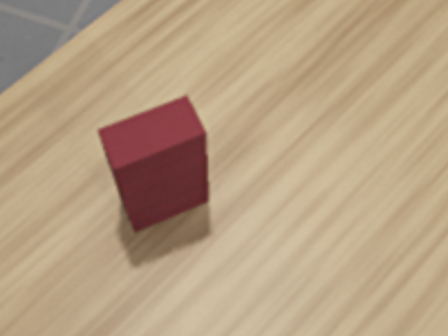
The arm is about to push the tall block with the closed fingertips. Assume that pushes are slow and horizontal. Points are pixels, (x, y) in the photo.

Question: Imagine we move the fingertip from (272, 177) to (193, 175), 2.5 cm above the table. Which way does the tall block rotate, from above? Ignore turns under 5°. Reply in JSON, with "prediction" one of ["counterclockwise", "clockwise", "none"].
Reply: {"prediction": "none"}
